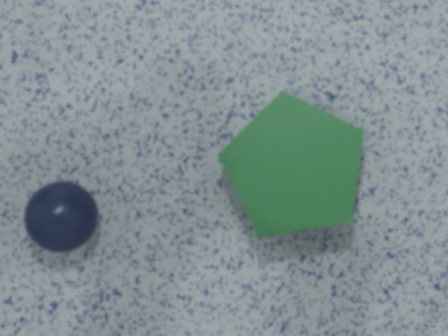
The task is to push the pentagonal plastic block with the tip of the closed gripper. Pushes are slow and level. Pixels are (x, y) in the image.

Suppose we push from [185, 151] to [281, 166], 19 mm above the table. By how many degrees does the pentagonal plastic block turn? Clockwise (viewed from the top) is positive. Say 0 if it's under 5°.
0
